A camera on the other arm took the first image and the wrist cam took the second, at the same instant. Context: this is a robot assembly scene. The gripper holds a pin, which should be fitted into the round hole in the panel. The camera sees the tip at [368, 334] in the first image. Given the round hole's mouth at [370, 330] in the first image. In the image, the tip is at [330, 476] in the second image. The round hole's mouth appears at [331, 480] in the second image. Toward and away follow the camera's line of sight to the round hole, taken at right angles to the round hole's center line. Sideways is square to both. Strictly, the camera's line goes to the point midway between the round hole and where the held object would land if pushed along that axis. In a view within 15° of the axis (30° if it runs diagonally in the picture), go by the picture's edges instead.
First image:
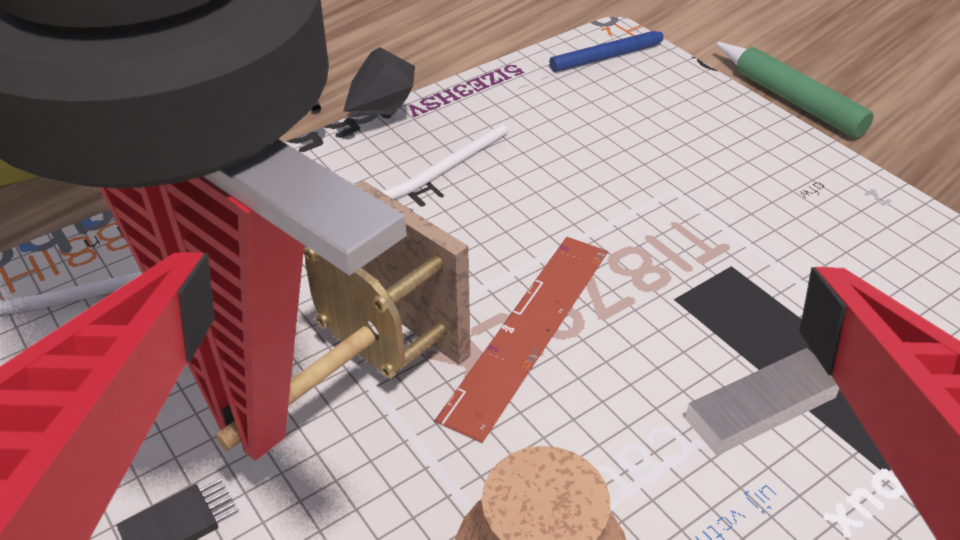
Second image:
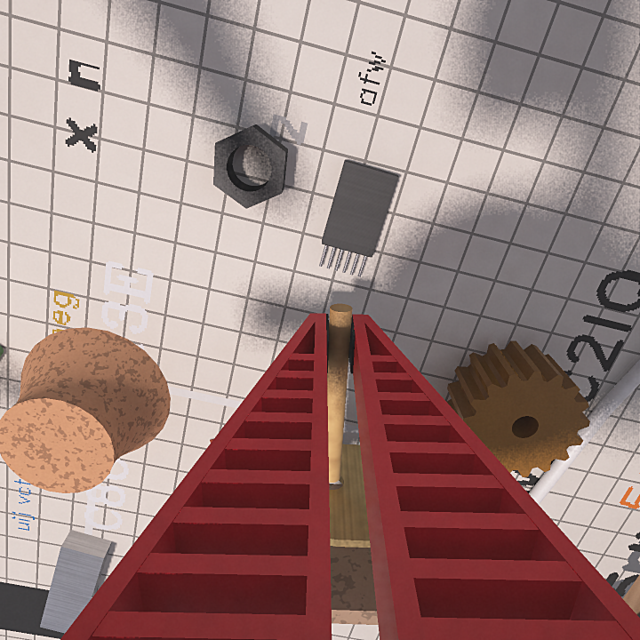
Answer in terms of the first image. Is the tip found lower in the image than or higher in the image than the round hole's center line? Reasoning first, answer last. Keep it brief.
Tip at [368, 334], round hole at [370, 330]
Gap along the axis ≈ 1.2 mm
Pushed straight in, it lands at [371, 332]
Its miss has a component of 2.3 px down in the image
Scale that way ≈ 3.07 px/mm
Offset = 2.3 / 3.07 = 0.7 mm
Answer: lower
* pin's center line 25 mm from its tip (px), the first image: [309, 378]
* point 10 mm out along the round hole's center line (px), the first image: [347, 347]
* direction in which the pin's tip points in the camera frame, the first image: [0.68, -0.51, 0.52]
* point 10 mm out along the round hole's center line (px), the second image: [333, 455]
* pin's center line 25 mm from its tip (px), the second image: [334, 409]
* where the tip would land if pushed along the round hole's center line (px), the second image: [330, 479]

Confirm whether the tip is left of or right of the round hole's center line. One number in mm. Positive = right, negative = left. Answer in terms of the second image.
-0.4
